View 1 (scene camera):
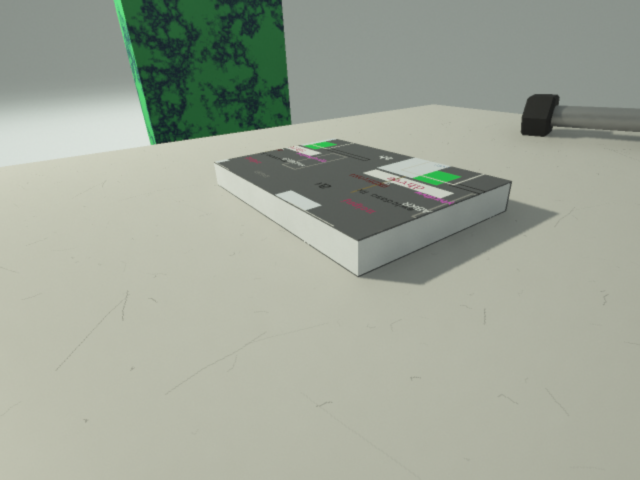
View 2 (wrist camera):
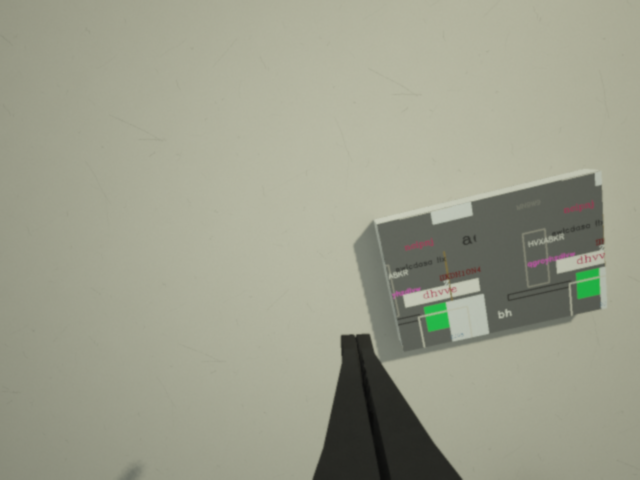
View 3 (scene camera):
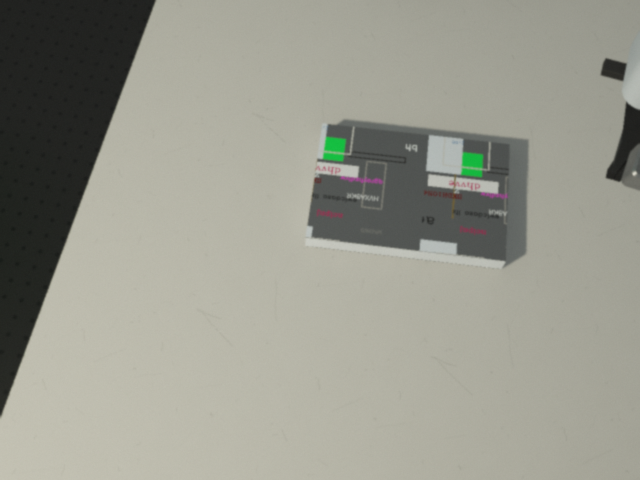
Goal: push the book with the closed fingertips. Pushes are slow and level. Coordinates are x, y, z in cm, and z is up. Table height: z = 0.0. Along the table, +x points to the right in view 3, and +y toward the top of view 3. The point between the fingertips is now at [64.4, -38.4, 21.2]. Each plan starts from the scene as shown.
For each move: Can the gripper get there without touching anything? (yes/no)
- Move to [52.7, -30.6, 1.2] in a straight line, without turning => no
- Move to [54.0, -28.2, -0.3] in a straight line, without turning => no
